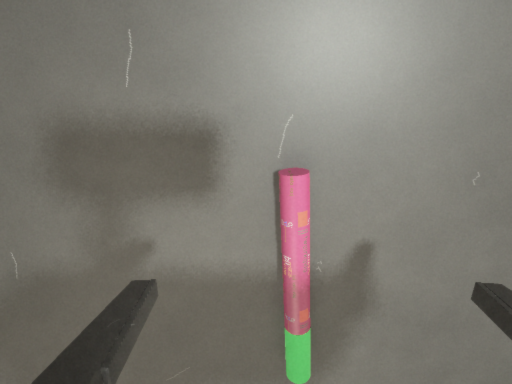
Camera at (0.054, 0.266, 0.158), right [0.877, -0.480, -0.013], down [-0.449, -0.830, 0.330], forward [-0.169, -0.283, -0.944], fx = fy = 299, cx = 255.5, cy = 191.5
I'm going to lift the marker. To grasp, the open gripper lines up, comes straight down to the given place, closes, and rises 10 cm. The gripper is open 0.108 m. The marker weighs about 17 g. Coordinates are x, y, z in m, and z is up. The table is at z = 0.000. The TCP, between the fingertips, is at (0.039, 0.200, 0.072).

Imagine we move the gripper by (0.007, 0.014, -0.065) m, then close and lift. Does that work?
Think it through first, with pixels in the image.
Open fingertips: (193, 185) and (396, 186)
Their height above the table: 0.007 m
Way in: clear.
The fingers overlap it by 0.009 m from their tips.
Width at the pads: 0.015 m
Once gripped, the pads press on it head-on.
Weight: about 17 g
Center of mass: (296, 285), 0.062 m horizontally from the middle of where it's gripped
The pads can hold that.
Answer: Yes
